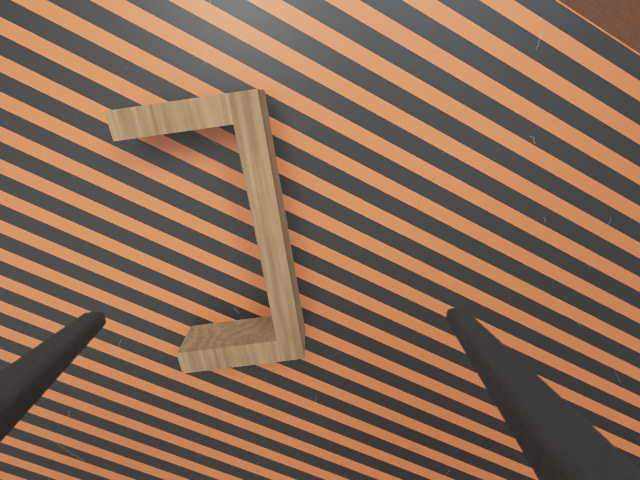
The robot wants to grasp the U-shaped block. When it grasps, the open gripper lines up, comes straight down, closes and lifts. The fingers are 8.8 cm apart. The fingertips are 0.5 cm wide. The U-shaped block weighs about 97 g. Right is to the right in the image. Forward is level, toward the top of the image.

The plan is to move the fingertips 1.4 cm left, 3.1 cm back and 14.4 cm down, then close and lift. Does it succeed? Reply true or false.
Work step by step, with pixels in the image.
Open fingertips: [204, 242] and [347, 241]
Their height above the table: 2.4 cm
Way in: clear.
The fingers overlap it by 1.0 cm from their tips.
Width at the pads: 1.5 cm
Once gripped, the pads press on it about 5° from head-on.
Weight: about 97 g
Center of mass: [244, 235], 1.8 cm horizontally from the middle of where it's gripped
The pads can hold that.
Answer: true
